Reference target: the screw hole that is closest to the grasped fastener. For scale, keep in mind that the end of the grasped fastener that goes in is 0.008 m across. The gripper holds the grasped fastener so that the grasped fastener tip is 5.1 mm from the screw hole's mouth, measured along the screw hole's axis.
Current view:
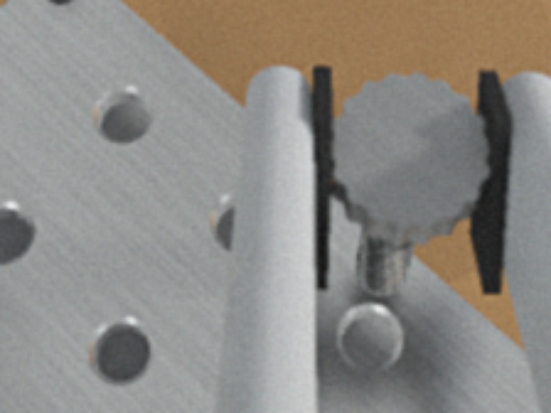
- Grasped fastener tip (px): (380, 270)
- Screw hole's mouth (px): (369, 337)
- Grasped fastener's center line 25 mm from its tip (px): (392, 222)
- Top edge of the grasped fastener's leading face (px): (379, 245)
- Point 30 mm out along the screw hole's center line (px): (382, 287)
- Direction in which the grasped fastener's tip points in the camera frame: [-0.01, 0.52, 0.86]
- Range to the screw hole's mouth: 22.5 cm
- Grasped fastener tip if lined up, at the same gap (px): (371, 329)
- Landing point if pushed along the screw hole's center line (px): (378, 279)
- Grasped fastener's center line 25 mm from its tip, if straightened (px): (392, 222)

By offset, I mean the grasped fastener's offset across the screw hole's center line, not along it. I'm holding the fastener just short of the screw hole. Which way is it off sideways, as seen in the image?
Right.

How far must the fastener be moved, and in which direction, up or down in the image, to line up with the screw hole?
8.7 mm down
